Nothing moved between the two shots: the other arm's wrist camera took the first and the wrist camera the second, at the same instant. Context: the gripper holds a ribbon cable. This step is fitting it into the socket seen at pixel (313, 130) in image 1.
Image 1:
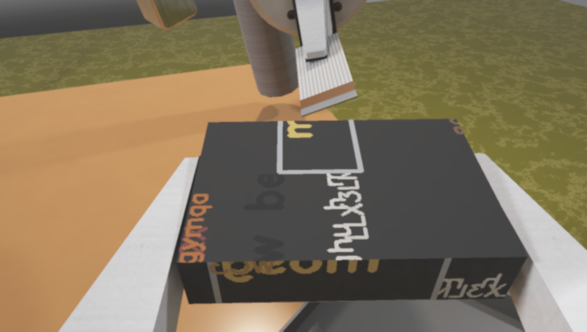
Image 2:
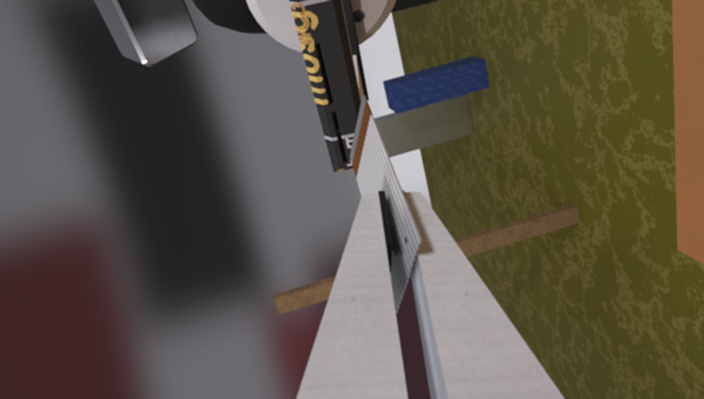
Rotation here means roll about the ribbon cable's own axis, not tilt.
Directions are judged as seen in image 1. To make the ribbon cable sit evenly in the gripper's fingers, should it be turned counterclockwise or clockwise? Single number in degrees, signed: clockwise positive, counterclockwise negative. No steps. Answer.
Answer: 11.3
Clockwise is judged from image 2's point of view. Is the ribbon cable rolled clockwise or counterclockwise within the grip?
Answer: Clockwise
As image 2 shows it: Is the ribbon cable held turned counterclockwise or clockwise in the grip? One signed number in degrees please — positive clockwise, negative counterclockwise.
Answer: 11.3
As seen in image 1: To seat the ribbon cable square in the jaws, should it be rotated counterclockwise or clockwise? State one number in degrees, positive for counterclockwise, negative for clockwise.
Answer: -11.3
